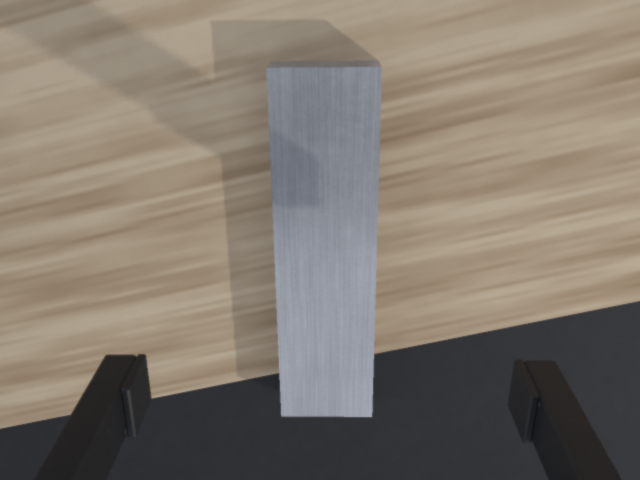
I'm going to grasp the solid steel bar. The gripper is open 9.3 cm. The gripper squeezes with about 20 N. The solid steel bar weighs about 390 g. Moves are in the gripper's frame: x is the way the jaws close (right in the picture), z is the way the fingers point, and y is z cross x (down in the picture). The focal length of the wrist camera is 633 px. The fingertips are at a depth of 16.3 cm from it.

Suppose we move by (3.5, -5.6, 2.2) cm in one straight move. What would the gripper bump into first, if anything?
Nothing
